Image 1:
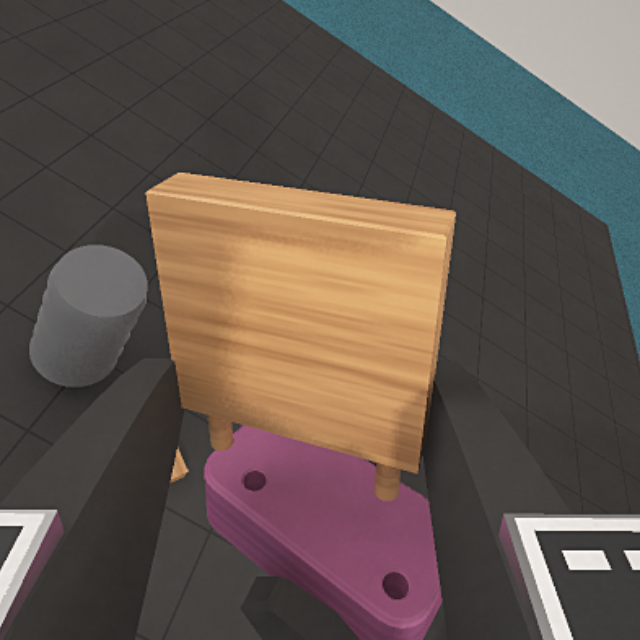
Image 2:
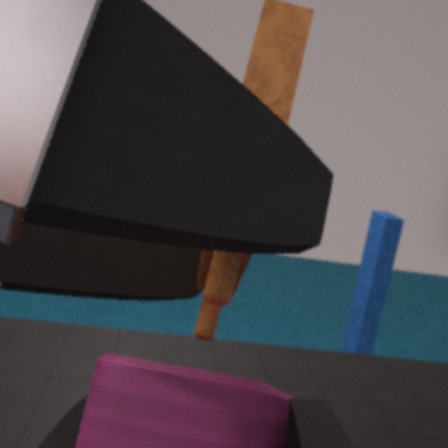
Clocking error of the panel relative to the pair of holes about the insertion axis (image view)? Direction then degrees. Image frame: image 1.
CCW 16 deg

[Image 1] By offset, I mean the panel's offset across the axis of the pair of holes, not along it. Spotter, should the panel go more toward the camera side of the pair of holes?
Yes

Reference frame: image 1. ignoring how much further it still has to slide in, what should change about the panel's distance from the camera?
make it closer

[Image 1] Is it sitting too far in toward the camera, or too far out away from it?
Too far out away from it

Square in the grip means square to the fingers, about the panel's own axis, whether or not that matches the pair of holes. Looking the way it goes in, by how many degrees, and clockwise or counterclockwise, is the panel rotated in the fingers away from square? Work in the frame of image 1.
It's rotated 19° clockwise away from square.

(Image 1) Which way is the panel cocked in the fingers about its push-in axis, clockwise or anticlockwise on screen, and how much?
clockwise, 19°

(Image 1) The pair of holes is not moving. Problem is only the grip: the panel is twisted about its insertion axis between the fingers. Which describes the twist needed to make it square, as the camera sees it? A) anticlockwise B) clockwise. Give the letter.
A

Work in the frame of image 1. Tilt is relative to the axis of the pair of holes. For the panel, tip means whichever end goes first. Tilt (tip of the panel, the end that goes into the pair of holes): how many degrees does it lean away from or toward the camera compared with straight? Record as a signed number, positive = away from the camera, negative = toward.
-4°

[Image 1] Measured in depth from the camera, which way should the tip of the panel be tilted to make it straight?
Away from the camera

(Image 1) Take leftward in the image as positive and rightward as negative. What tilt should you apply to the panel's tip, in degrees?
4°

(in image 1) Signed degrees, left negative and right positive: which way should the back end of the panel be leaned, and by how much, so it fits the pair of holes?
+4°

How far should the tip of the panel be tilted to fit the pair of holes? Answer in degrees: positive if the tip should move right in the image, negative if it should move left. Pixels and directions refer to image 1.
-4°

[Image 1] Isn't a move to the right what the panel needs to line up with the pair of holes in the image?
Yes
